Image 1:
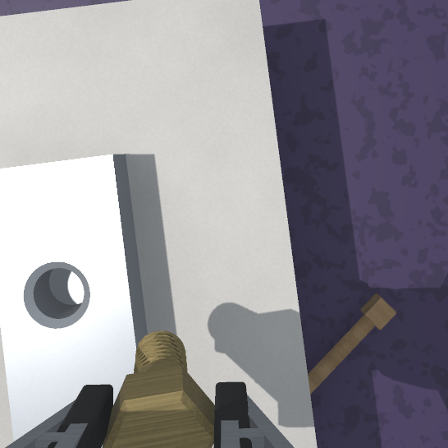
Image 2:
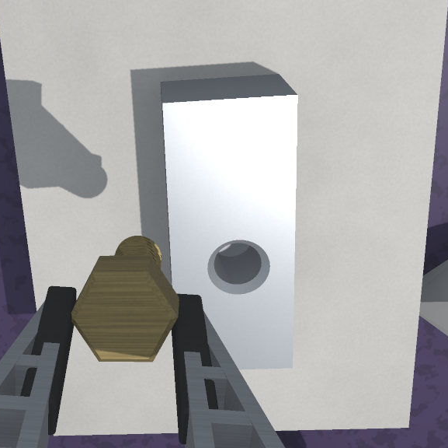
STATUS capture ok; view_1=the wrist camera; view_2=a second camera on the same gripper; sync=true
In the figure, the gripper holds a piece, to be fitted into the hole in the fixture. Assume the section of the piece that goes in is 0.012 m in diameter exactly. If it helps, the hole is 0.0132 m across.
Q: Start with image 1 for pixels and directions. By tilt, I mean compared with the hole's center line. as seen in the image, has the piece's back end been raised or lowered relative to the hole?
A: it's been lowered.
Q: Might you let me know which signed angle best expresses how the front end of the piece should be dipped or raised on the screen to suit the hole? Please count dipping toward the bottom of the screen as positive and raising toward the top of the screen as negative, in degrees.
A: +10°
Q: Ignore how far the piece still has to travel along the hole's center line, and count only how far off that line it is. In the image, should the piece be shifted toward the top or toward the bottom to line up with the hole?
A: Toward the top
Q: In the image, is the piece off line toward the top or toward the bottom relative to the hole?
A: Toward the bottom
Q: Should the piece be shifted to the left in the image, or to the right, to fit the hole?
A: It should be shifted to the left.
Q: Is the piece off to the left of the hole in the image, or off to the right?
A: It's off to the right.
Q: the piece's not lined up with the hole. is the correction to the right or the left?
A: to the left
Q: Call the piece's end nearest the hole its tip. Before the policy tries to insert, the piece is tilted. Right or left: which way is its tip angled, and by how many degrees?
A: Left, 5 degrees
